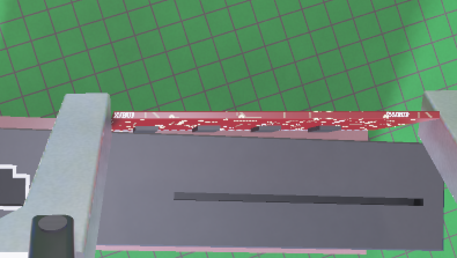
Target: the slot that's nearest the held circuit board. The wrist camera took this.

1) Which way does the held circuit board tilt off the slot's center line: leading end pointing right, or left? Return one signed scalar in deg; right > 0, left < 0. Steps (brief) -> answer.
Leading end at (242, 127)
30 mm back along its center line: (267, 119)
If it were straight, that would be at (273, 120)
The difference has a component of 5.3 px left
At about 4.51 px/mm, that's 5.3 / 4.51 = 1.2 mm
Its tail end leans asin(1.2 / 30) = 2° that way, so its leading end points right
=> 2
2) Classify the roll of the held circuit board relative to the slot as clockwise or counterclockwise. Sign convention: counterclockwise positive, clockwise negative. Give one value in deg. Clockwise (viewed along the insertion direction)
2
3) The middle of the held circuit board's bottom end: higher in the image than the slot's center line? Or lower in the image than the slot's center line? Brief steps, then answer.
Leading end at (242, 127), slot at (301, 199)
Gap along the axis ≈ 7.9 mm
Pushed straight in, it lands at (236, 129)
Its miss has a component of 69.9 px up in the image
Scale that way ≈ 3.84 px/mm
Offset = 69.9 / 3.84 = 18.2 mm
=> higher
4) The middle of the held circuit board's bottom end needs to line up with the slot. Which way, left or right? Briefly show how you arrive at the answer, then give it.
Leading end at (242, 127), slot at (301, 199)
Gap along the axis ≈ 7.9 mm
Pushed straight in, it lands at (236, 129)
Its miss has a component of 64.8 px left
Scale that way ≈ 3.74 px/mm
Offset = 64.8 / 3.74 = 17.3 mm
=> right
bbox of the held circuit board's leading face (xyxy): [113, 124, 367, 131]
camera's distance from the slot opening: 22.7 cm
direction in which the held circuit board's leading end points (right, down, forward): [-0.11, 0.05, 0.99]
